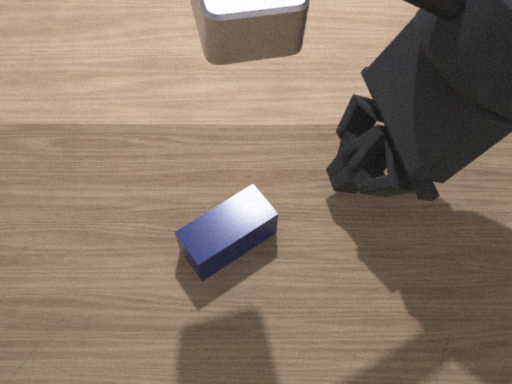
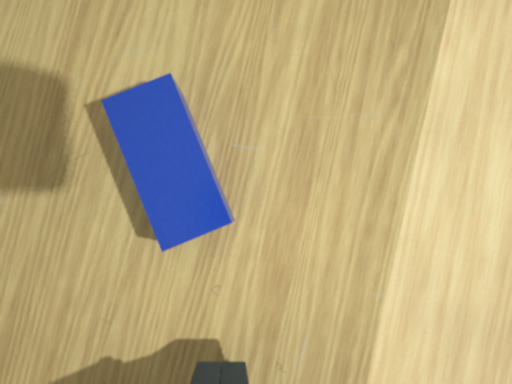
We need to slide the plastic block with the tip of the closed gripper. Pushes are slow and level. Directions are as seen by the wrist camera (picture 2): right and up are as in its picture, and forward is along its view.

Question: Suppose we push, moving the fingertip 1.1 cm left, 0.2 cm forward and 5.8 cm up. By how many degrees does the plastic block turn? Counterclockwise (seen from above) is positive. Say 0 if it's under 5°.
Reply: 0
